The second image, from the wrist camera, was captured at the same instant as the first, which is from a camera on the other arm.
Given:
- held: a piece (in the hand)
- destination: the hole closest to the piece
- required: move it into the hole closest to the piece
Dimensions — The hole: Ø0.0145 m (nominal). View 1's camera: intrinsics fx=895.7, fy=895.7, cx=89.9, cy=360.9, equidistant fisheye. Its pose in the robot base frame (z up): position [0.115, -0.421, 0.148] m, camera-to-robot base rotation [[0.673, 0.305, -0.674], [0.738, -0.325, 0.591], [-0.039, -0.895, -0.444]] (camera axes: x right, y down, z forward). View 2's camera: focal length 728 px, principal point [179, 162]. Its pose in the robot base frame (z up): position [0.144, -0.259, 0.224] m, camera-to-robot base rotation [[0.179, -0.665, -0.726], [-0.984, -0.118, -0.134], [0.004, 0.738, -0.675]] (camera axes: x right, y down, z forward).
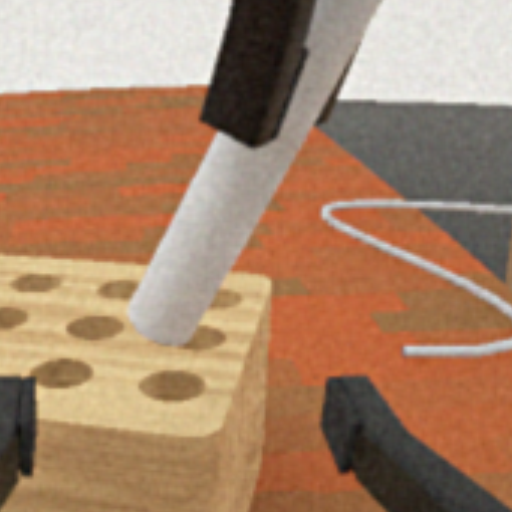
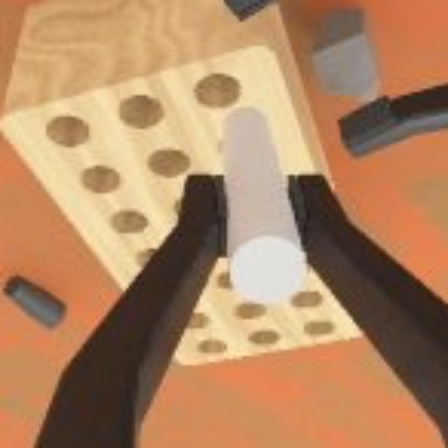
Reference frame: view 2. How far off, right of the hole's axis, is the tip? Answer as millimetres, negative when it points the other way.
7.3
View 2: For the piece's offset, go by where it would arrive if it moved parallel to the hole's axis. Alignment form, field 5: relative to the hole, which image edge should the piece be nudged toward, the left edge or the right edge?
Left edge
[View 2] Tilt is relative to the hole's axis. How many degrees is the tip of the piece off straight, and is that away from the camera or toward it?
27.3°, away from the camera
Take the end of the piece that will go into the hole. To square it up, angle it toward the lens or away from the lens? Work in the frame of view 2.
Toward the lens
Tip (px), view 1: [158, 324]
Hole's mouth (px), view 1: [172, 385]
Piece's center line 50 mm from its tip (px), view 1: [273, 113]
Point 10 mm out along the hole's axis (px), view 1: [172, 343]
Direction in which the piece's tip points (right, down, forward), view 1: [-0.35, 0.70, 0.62]
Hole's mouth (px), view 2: [217, 91]
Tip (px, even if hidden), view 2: [245, 128]
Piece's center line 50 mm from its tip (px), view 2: [256, 196]
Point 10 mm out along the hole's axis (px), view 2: [219, 114]
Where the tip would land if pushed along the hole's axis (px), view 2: [241, 88]
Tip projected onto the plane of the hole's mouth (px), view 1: [158, 400]
